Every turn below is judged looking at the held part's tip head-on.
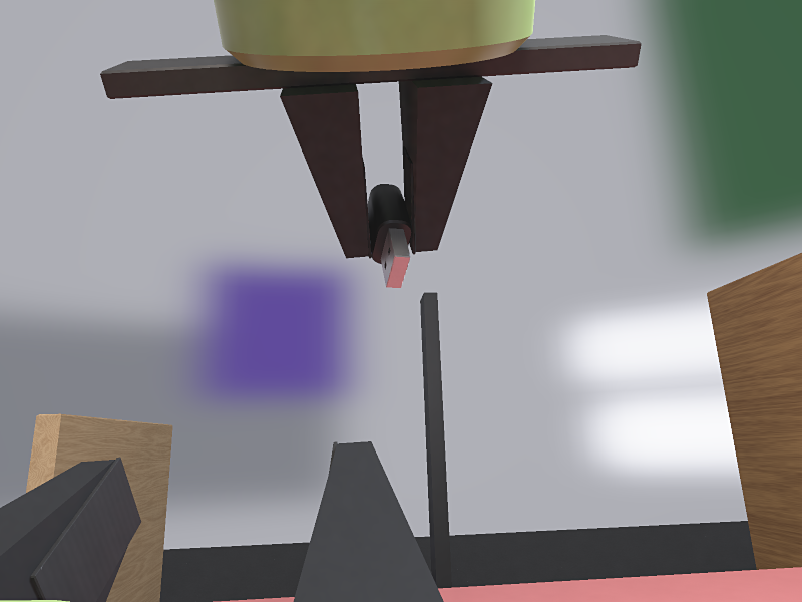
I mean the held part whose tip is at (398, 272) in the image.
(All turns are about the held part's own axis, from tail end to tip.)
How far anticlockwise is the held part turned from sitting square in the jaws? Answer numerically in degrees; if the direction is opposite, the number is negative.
-12.8

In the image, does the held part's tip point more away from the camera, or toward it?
Toward

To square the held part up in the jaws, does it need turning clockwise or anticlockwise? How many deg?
Anticlockwise, 12.8 deg
